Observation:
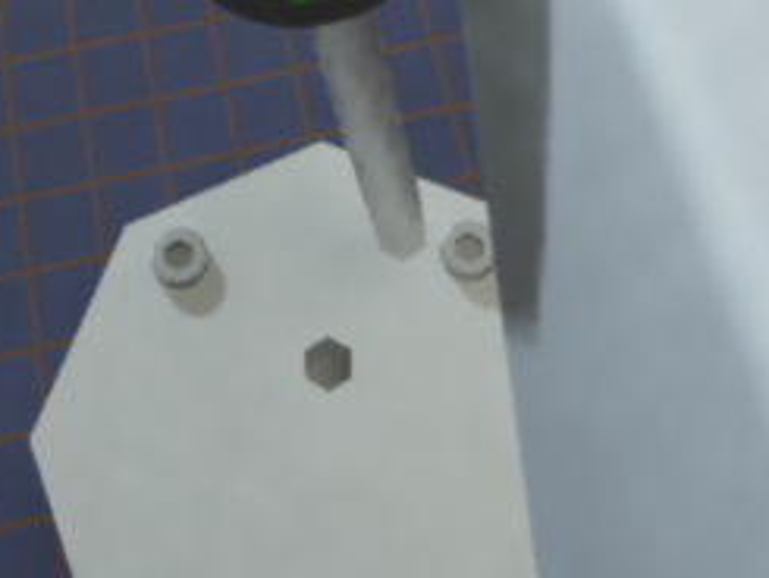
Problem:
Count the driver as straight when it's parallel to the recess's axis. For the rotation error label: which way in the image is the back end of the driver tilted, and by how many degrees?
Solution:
Left, 6°

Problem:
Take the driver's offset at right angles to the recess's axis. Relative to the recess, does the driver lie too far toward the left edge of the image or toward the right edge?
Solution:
It lies too far toward the right edge.

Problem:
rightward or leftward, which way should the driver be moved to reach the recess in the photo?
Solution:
leftward

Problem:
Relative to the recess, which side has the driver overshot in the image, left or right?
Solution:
Right

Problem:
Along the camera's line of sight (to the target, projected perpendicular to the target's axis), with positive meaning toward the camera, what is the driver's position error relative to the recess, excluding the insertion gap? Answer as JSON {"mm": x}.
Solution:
{"mm": -10.2}

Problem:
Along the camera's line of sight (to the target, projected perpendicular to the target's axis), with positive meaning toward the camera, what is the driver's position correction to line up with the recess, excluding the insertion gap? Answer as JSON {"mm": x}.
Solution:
{"mm": 10.2}

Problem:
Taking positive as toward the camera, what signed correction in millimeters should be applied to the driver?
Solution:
+10.2 mm
